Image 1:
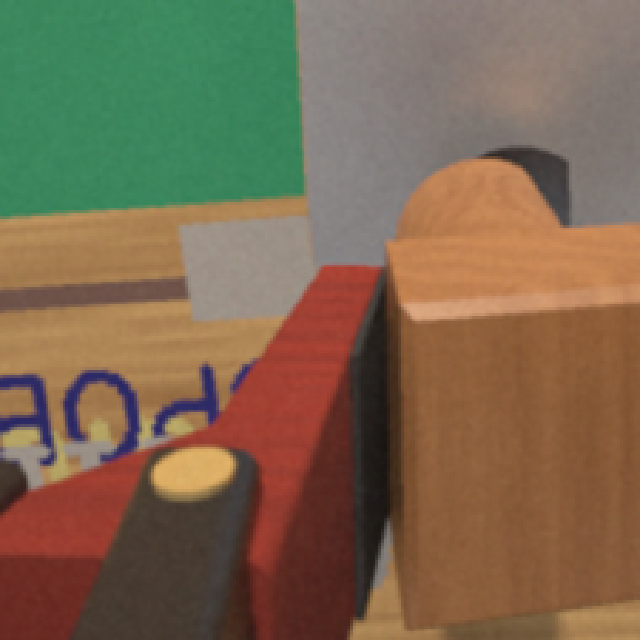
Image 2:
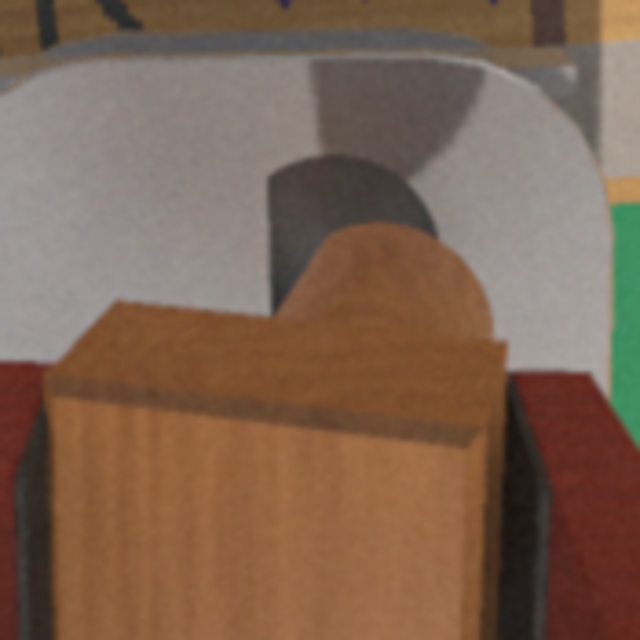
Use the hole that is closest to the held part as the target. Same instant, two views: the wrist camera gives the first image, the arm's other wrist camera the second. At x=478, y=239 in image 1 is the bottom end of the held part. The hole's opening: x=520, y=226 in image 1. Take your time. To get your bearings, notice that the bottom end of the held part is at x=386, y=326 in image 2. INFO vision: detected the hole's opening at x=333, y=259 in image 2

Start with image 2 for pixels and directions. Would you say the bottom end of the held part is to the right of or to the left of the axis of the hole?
Right

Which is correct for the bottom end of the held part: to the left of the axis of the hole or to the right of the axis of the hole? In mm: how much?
Right, 4 mm
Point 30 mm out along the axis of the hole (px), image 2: x=344, y=384

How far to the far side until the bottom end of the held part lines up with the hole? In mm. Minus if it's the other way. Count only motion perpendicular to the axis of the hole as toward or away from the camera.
-3

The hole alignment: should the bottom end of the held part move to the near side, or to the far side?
Near side
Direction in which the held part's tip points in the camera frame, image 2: [0.27, -0.17, 0.95]
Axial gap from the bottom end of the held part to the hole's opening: 11 mm
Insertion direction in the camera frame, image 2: [0.04, -0.17, 0.98]
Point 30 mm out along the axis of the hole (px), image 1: x=509, y=331
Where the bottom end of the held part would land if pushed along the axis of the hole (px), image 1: x=484, y=206
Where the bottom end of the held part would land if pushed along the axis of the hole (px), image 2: x=379, y=284
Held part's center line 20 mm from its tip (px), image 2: x=343, y=419
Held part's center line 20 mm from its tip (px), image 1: x=510, y=309

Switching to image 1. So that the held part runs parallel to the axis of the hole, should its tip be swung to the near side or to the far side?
Near side

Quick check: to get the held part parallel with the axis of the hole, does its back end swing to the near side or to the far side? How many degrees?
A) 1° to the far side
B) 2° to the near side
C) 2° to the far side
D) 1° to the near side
C
